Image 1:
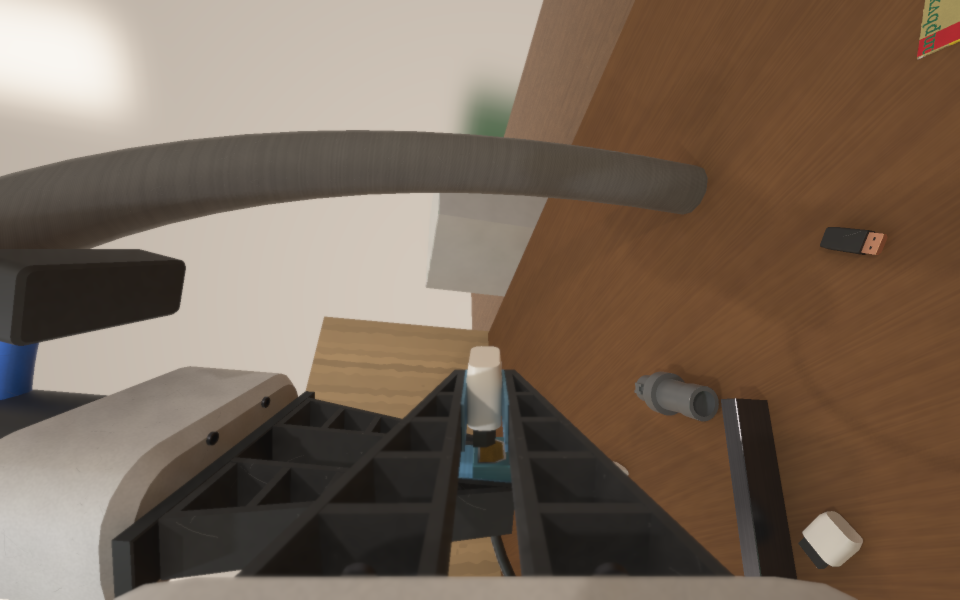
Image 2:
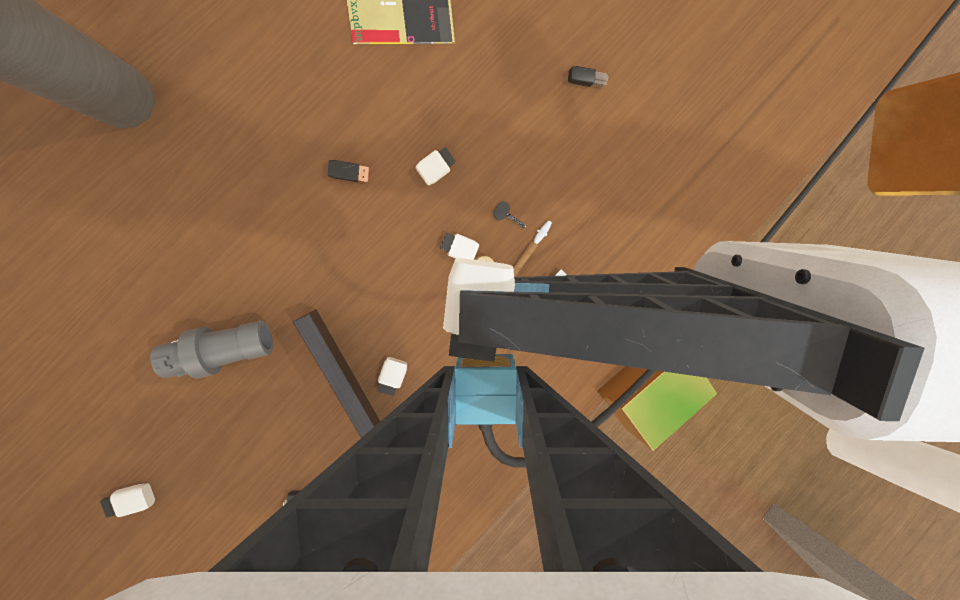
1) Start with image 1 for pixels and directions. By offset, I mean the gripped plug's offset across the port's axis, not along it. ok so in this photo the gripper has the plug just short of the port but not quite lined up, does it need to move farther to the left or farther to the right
farther to the right

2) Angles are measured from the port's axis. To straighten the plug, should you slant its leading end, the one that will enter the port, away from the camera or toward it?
toward

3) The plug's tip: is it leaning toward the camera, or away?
away

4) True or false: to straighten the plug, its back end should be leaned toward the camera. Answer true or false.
false

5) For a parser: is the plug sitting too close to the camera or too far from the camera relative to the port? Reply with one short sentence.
It is too far from the camera.
